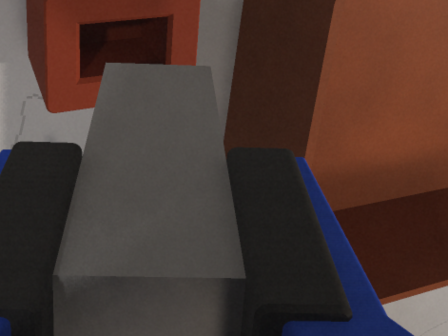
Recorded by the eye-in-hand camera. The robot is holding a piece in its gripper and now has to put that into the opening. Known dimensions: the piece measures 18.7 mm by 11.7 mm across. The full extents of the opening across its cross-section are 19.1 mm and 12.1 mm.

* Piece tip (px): (157, 94)
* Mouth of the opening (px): (125, 48)
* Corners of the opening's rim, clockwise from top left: (80, 26), (169, 17), (166, 69), (80, 80)
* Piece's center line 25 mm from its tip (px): (154, 174)
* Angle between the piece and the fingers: 0°
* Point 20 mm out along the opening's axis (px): (157, 93)
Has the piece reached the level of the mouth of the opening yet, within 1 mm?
No
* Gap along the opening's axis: 20.0 mm
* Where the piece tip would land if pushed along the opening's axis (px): (125, 49)
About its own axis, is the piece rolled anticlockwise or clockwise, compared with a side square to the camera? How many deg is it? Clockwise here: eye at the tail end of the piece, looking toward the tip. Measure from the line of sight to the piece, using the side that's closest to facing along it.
0°
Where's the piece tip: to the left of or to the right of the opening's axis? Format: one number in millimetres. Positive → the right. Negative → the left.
0.0
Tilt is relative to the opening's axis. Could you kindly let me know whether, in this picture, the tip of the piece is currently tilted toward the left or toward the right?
The tip is tilted toward the right.
